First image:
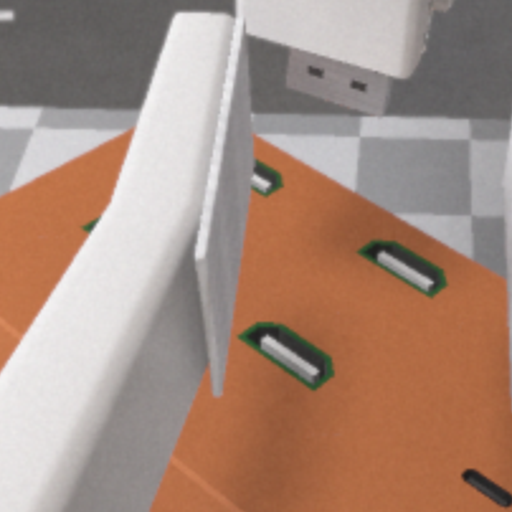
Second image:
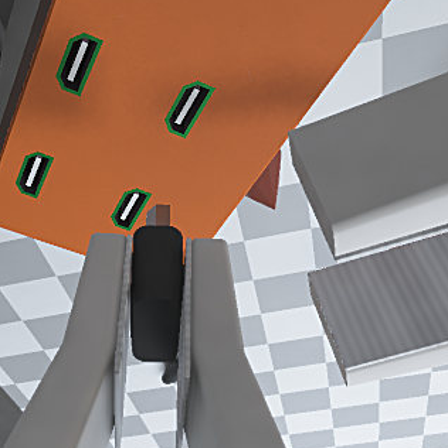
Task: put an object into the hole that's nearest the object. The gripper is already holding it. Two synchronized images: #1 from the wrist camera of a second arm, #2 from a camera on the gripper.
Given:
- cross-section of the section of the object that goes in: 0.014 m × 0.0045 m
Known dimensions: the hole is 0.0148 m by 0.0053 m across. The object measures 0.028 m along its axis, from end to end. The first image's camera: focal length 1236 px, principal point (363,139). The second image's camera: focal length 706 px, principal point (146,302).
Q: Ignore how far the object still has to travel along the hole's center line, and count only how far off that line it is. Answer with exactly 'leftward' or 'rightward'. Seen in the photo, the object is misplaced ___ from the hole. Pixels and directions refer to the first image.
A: rightward
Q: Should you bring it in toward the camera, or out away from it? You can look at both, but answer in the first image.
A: In toward the camera
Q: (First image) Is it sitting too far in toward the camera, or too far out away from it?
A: Too far out away from it
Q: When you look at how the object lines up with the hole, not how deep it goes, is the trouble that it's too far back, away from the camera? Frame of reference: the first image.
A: Yes
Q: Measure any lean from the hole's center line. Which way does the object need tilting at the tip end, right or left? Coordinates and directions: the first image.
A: Right
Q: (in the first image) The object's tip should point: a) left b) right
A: b
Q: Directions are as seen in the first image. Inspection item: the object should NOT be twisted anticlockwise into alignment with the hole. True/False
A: True
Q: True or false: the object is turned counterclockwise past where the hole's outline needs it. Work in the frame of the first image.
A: True
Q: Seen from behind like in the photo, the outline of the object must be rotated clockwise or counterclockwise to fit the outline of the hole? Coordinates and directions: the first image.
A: clockwise
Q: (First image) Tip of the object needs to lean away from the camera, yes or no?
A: No
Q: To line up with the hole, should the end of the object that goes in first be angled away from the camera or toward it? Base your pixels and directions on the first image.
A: toward
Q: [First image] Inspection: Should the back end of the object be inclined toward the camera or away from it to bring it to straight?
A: The back end should be inclined 5° away from the camera.
